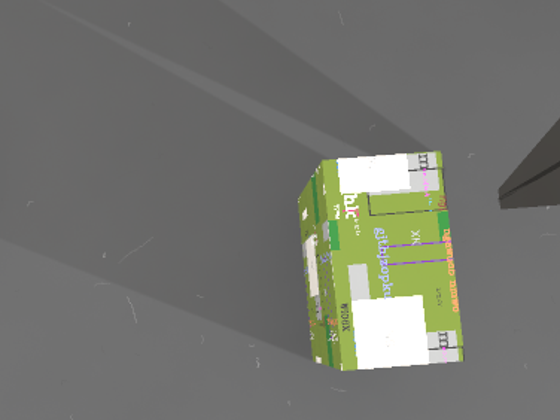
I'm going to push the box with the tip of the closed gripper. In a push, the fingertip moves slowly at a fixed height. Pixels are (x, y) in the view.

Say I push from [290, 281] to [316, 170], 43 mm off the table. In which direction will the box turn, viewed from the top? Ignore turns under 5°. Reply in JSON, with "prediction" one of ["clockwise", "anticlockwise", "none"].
{"prediction": "clockwise"}
